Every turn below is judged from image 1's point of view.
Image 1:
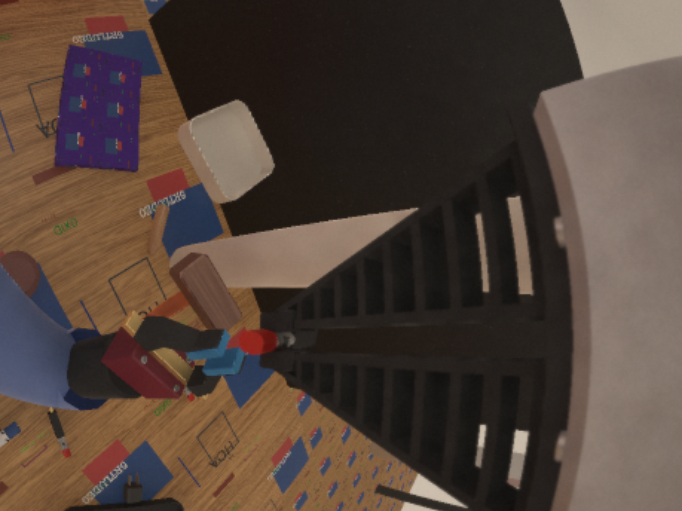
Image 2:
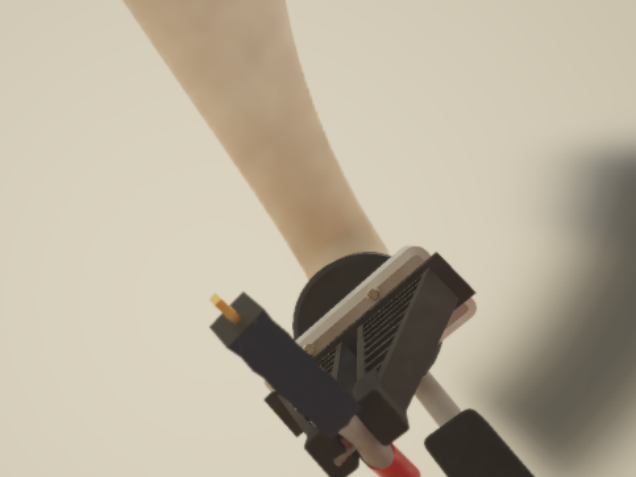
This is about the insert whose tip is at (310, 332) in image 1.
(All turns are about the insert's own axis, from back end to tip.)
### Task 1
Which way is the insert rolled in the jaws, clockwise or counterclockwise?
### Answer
clockwise
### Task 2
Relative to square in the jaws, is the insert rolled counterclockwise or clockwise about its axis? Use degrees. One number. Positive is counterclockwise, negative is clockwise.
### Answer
-14.8
